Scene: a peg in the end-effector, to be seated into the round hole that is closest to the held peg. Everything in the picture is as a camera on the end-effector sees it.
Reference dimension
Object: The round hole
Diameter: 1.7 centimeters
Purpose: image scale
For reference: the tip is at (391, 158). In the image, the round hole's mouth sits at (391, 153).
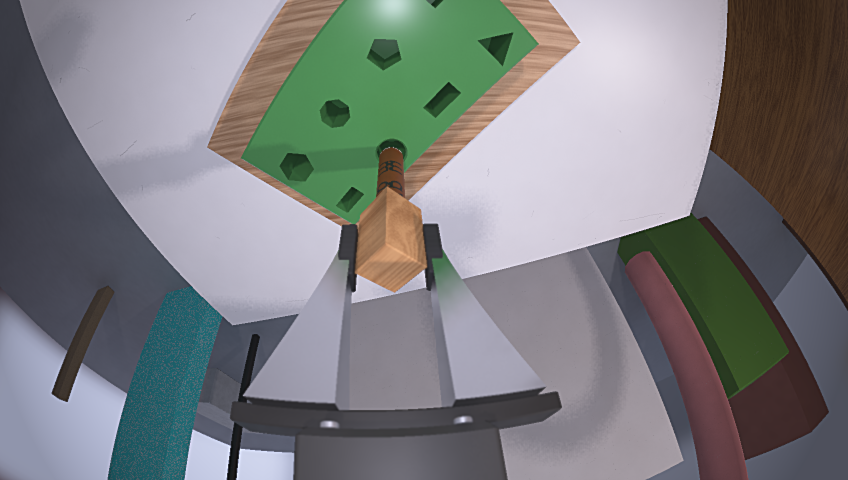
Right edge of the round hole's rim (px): (405, 153)
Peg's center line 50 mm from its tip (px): (390, 209)
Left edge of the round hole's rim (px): (377, 153)
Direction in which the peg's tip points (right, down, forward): [-0.08, -0.67, 0.73]
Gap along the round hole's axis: 0.002 m
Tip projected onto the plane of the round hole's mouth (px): (391, 156)
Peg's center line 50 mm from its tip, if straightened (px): (391, 208)
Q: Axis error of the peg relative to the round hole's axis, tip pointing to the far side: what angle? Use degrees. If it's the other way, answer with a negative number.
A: 0
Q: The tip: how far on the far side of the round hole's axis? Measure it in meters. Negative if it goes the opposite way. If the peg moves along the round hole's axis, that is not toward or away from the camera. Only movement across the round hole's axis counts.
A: +0.002
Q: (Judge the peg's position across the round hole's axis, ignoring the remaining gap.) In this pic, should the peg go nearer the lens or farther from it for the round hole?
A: Nearer
